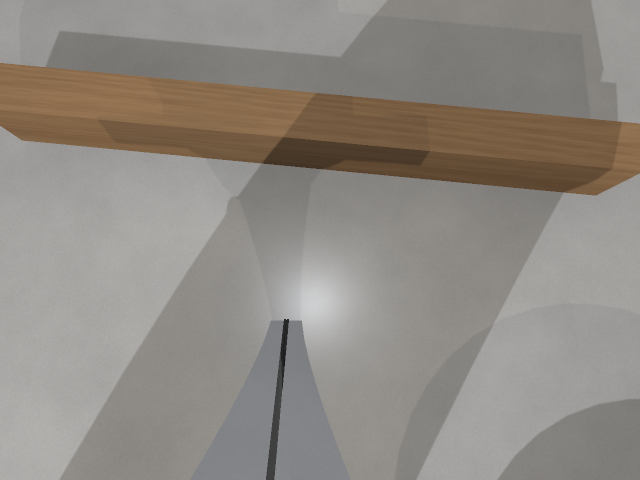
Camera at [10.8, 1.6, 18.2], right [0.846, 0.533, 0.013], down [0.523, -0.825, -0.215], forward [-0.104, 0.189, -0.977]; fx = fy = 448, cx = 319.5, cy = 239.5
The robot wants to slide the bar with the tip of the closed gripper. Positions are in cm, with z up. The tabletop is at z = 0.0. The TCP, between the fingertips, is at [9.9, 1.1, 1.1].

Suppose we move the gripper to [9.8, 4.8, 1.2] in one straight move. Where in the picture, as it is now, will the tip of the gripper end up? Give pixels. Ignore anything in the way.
[337, 254]

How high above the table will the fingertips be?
1.2 cm

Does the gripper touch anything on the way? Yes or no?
No

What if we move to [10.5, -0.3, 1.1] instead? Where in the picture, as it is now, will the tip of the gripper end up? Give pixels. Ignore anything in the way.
[279, 380]

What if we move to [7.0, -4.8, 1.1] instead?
[127, 437]
